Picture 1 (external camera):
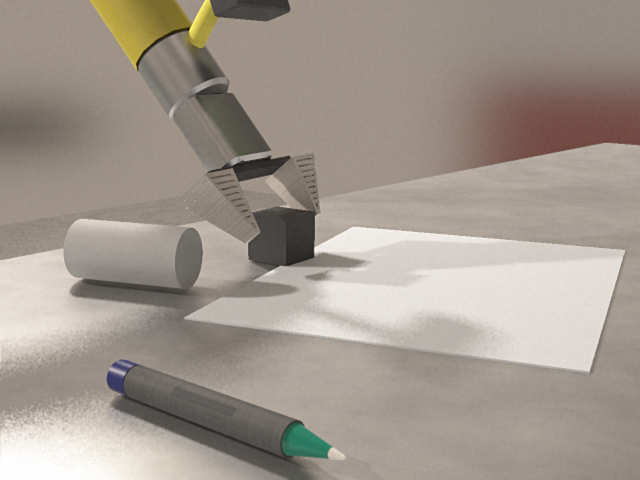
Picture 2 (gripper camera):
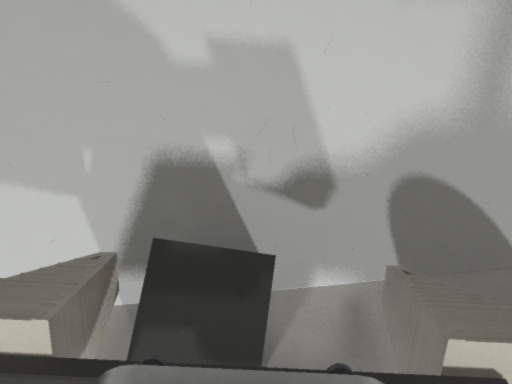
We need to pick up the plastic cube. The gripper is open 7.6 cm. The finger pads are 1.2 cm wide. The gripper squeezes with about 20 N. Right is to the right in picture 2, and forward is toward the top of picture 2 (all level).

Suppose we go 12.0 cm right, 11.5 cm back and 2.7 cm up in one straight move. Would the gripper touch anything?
Yes
